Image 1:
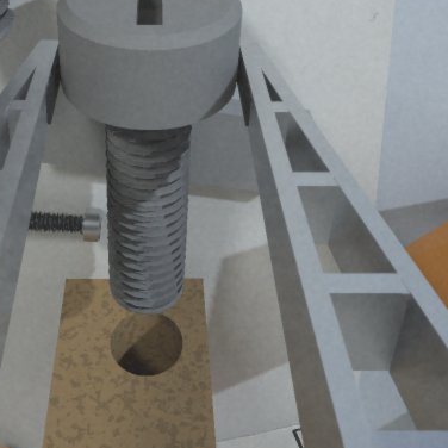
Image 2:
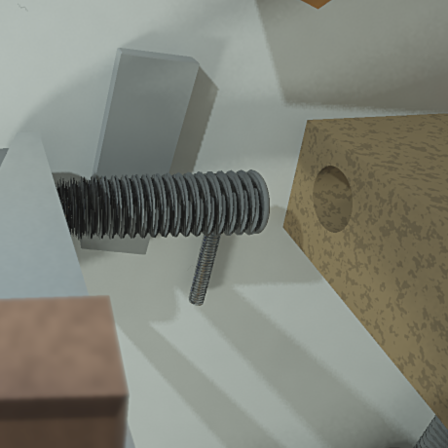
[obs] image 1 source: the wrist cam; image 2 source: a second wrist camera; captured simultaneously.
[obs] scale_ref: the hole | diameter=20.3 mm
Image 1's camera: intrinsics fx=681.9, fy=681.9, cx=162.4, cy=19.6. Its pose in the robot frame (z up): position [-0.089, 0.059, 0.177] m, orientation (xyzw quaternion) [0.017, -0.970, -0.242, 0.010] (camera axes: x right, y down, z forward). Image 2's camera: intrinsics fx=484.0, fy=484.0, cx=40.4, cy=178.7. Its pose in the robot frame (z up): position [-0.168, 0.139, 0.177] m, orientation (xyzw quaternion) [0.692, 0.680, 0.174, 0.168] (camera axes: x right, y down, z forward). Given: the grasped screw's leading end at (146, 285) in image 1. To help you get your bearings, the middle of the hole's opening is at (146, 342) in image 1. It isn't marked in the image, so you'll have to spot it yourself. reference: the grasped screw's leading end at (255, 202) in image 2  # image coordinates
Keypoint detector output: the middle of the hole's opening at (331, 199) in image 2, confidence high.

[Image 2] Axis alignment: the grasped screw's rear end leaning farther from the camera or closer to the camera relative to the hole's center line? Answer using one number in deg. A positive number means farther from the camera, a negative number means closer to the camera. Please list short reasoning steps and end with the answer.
If it were straight, the grasped screw would be seen about 67° from end-on
It's seen about 66° from end-on
Its rear end leans 67 - 66 = 1° closer to the camera, so its tip points farther from the camera
Answer: -1
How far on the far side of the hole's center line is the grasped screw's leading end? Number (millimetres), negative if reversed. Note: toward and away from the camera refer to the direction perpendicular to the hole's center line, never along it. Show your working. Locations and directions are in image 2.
Image 2: tip at (255, 202), hole at (331, 199)
Image 1: tip at (146, 285), hole at (146, 342)
Let g be the gap along the axis, d the offset away from image 2's camera, and s the offset downward in image 2
s ≈ -0.1 mm
In image 2 it looks 19.6 mm out along the axis: 0.86 g + 0.5 d = 19.6
In image 1 it looks 0.1 mm across the axis (right is positive): -0.52 d - 0.86 s = 0.1
Solving: g = 22.8 mm, d = 0.0 mm
Answer: 0.0
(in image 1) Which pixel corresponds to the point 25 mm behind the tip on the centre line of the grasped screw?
(147, 213)
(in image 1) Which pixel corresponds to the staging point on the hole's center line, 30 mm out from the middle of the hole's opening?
(146, 265)
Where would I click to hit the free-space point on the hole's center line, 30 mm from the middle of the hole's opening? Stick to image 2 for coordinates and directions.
(231, 203)
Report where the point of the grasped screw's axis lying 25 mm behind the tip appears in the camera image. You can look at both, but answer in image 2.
(173, 204)
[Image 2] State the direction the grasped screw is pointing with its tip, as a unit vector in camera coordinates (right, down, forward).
[1.00, -0.04, -0.01]
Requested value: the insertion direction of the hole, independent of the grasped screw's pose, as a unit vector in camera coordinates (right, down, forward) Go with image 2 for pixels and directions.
[1.00, -0.05, -0.01]
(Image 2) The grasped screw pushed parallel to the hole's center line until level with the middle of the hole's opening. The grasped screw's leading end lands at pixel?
(331, 198)
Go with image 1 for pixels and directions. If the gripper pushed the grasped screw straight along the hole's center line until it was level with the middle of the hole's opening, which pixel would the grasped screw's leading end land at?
(147, 342)
